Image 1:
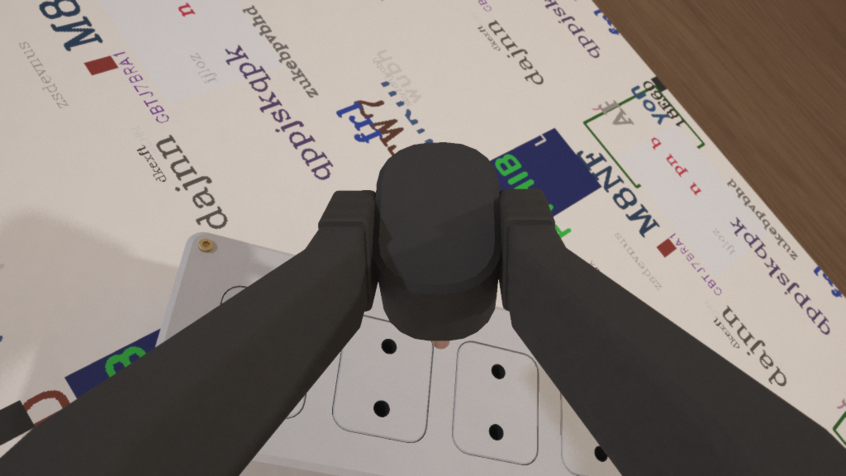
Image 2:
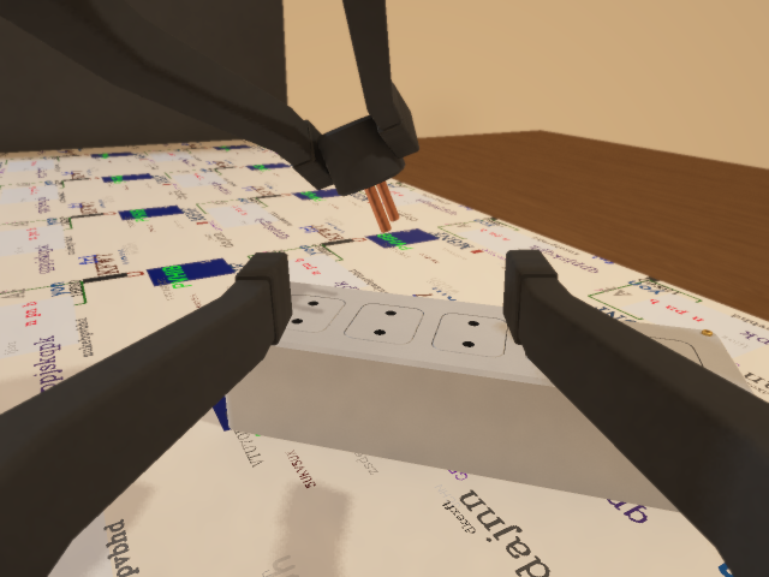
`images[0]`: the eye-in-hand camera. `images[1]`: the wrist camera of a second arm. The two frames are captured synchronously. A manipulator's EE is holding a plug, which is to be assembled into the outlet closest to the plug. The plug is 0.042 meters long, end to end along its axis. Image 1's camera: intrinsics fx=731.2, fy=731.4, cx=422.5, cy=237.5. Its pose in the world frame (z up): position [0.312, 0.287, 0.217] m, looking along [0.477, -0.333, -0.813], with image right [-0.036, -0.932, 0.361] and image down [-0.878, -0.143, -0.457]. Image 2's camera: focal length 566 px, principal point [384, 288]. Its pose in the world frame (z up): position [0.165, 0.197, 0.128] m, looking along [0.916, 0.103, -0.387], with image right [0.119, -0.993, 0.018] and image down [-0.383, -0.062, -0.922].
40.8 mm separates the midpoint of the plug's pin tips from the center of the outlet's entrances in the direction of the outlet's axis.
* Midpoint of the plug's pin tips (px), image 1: [441, 306]
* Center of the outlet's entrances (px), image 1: [385, 376]
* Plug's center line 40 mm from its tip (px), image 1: [437, 216]
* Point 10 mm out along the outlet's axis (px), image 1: [396, 366]
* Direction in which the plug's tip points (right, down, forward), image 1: [0.04, 0.54, 0.84]
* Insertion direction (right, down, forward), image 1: [-0.36, 0.46, 0.81]
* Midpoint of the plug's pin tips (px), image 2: [391, 225]
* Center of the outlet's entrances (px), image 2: [385, 322]
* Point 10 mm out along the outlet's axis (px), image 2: [385, 300]
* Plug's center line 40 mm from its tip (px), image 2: [353, 129]
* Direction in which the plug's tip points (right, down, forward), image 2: [0.37, 0.90, 0.25]
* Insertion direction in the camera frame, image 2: [-0.02, 0.92, 0.39]
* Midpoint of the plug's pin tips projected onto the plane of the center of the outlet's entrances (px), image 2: [389, 317]
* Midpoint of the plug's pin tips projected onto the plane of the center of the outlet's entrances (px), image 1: [388, 359]

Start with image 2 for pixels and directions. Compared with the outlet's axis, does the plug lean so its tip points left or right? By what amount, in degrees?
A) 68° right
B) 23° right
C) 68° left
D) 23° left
B

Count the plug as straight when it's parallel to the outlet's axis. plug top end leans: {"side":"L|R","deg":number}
{"side":"L","deg":23}

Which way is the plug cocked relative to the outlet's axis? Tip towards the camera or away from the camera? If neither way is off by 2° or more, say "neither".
Towards

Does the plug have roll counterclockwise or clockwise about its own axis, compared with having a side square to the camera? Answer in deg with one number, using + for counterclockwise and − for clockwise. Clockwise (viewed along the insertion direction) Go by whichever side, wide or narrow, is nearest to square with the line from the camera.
-15

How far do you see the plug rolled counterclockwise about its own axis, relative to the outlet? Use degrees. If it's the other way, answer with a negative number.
4

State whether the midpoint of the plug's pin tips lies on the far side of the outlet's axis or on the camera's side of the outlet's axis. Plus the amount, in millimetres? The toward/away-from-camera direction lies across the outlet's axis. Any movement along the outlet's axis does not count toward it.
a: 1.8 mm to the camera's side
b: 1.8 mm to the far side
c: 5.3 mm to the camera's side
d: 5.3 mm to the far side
d

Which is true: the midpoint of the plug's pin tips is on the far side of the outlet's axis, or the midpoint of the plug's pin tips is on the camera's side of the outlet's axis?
Far side
